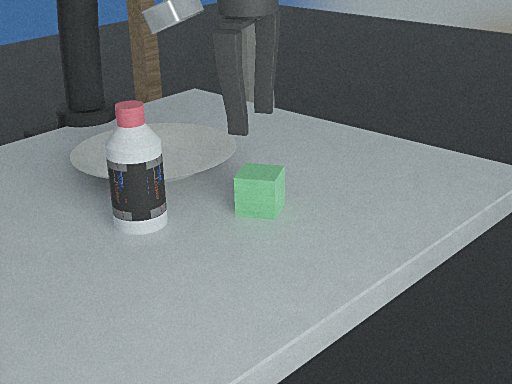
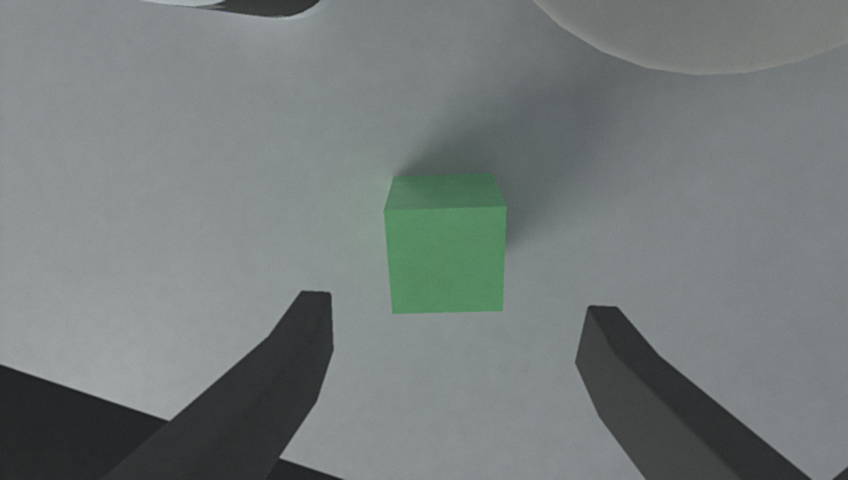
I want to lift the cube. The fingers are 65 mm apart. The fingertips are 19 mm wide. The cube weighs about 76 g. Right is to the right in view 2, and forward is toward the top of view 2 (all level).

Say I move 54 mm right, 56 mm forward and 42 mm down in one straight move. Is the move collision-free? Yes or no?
Yes

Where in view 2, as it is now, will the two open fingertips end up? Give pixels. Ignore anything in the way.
(529, 83) and (749, 94)

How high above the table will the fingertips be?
55 mm

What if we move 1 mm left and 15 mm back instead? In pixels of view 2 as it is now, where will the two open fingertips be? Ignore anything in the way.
(335, 369) and (570, 381)

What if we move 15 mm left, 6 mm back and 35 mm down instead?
(310, 279) and (502, 288)

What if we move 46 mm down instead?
(359, 248) and (542, 257)

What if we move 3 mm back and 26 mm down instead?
(350, 286) and (555, 296)

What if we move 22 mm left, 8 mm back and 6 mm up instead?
(246, 362) and (499, 374)

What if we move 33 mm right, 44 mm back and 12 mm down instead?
(454, 416) and (653, 426)

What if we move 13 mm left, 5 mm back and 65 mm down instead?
(333, 239) and (496, 248)
